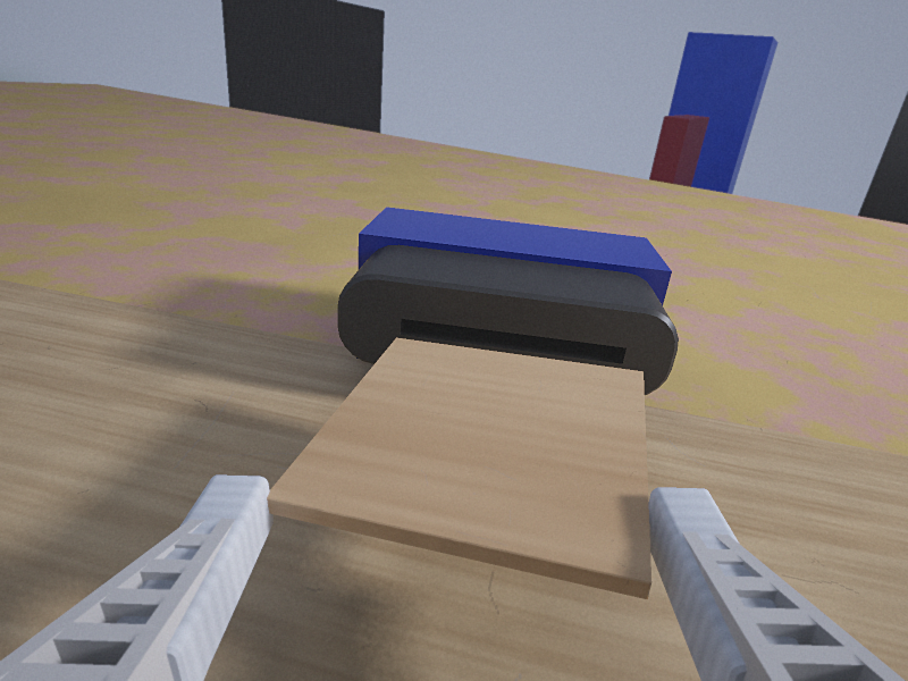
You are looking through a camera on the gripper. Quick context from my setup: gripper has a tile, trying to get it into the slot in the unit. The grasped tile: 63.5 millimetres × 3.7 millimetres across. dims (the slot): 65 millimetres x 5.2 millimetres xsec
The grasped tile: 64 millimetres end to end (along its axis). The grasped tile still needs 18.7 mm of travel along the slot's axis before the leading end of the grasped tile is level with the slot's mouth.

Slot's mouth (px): [511, 341]
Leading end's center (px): [513, 359]
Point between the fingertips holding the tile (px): [458, 505]
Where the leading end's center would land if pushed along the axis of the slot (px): [514, 330]
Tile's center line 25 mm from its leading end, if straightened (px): [511, 411]

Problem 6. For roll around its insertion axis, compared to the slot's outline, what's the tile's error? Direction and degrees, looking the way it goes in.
Counterclockwise 4°

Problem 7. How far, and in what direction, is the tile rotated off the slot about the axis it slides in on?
4 degrees counterclockwise

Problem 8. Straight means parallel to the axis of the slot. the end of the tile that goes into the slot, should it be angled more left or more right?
left

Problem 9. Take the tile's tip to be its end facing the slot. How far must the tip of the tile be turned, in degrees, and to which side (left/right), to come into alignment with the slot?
9 degrees, left

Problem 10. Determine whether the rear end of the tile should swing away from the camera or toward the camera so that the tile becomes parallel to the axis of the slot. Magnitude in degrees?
2° toward

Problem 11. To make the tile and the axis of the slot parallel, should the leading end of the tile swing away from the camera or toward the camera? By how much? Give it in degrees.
2° away

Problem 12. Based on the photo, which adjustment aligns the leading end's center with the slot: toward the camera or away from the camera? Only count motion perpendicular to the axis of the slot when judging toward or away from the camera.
Away

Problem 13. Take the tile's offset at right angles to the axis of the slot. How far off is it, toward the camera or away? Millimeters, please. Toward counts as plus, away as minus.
+3.5 mm
